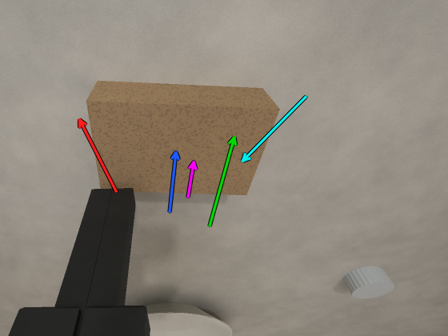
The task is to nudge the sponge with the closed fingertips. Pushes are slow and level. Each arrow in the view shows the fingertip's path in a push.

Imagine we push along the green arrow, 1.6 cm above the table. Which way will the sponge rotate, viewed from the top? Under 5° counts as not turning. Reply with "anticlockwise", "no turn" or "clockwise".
anticlockwise
